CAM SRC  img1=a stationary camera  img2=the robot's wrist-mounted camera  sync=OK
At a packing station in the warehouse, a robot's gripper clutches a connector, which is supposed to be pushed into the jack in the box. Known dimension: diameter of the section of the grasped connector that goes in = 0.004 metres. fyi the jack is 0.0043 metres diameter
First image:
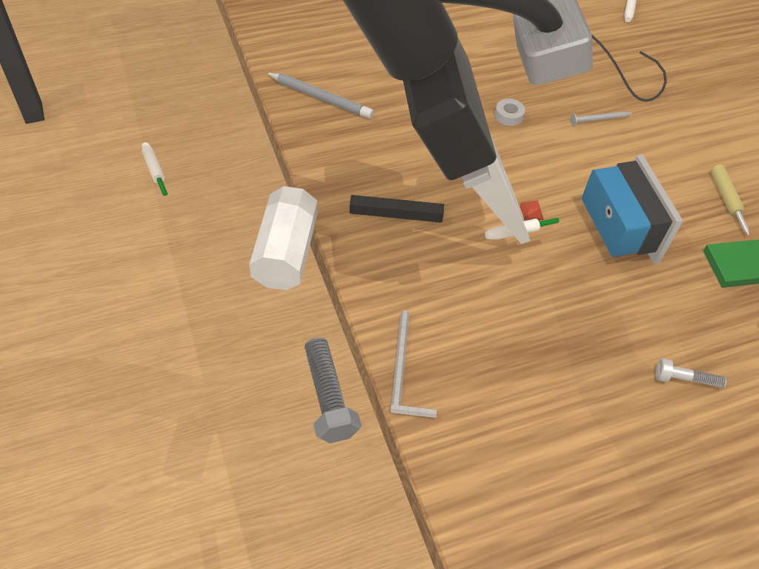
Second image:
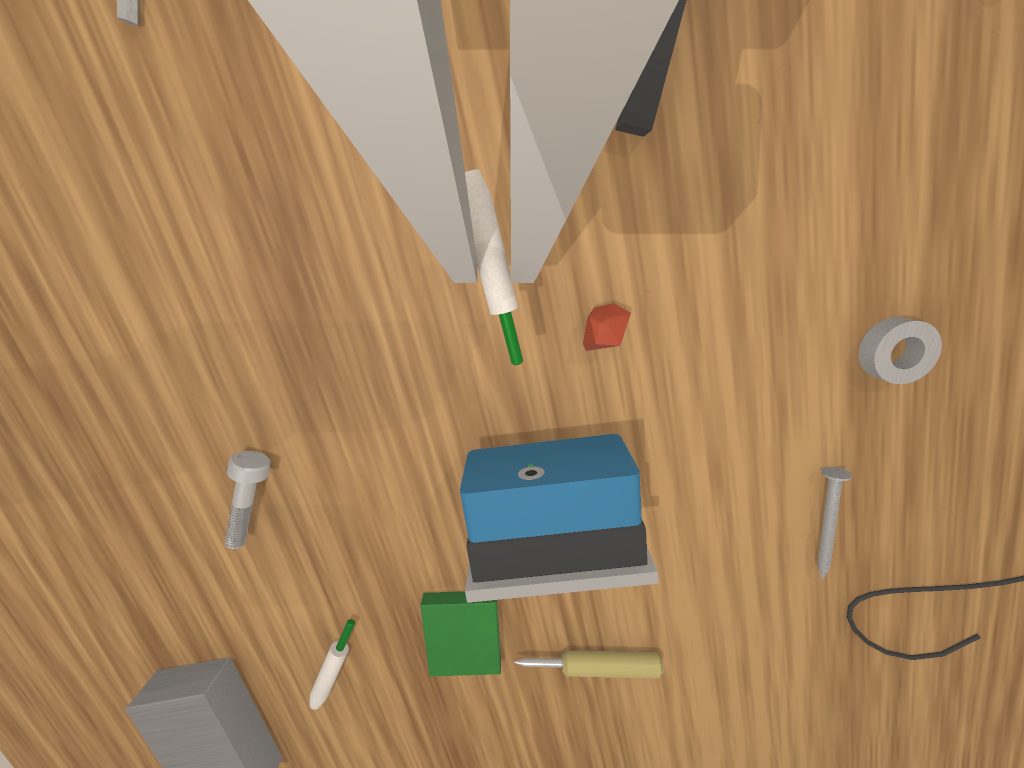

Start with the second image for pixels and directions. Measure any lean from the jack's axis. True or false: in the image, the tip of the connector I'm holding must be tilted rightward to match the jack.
False

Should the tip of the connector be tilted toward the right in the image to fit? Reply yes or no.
no

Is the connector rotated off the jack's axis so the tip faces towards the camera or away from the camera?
Away

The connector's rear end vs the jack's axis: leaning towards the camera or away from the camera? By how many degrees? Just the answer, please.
Towards, 5 degrees

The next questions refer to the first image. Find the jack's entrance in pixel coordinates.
[608, 211]

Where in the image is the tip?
[558, 220]

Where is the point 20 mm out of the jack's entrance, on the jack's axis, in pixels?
[583, 216]

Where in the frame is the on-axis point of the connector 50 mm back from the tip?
[496, 233]

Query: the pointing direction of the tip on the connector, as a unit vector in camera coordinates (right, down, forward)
[0.93, -0.21, 0.31]

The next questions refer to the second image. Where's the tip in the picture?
[517, 363]

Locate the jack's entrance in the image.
[531, 473]

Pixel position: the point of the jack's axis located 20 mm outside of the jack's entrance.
[524, 419]

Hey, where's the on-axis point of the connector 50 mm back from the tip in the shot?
[476, 201]

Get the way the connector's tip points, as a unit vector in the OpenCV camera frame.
[0.24, 0.90, 0.37]

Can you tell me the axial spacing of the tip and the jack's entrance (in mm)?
39.6 mm

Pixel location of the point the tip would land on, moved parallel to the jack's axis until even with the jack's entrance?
[531, 472]

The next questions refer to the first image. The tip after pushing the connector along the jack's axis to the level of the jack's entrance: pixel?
[608, 211]

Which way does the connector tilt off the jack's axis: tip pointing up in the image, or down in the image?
Up

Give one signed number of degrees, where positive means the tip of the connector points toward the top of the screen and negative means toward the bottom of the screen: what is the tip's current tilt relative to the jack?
2

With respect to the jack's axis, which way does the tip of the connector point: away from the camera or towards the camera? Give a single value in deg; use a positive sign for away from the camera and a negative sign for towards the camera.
8

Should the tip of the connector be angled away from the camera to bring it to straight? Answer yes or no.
no
